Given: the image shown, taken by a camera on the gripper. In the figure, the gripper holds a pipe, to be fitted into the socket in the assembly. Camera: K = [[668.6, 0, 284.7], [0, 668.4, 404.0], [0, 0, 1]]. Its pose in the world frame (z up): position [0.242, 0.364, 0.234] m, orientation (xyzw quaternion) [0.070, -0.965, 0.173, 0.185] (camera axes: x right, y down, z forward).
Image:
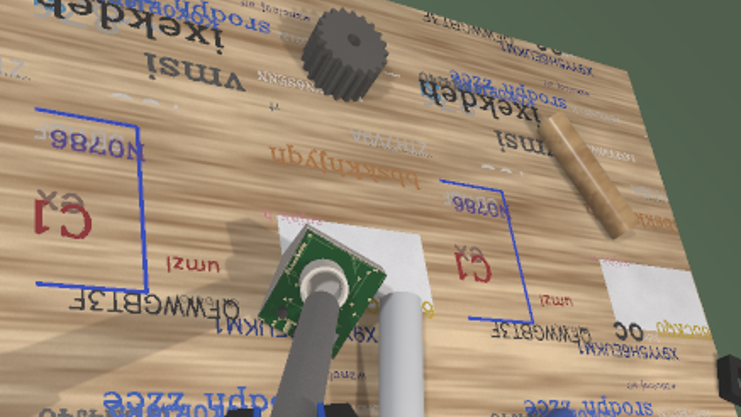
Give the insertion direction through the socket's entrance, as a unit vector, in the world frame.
[-0.20, -0.73, -0.66]

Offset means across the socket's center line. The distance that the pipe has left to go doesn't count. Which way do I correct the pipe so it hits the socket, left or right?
right

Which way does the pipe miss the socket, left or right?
left

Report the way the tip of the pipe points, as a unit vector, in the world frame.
[-0.31, -0.77, -0.56]

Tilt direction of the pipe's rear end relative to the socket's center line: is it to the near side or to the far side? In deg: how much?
Far side, 1°

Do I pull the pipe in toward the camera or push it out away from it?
Pull it in toward the camera, 3.8 mm.

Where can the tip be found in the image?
x=321, y=308

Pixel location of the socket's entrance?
x=324, y=290

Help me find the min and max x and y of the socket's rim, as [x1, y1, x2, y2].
[306, 272, 342, 307]

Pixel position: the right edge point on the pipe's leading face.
x=338, y=304

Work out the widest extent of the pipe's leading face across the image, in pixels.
36 px

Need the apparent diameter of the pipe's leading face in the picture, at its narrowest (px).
34 px

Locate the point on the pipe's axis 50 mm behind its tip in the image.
x=307, y=365

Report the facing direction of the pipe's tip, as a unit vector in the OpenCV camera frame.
[0.13, -0.48, 0.87]

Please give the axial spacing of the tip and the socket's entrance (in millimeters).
8.5 mm

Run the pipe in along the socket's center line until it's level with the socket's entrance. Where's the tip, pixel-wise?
x=319, y=301
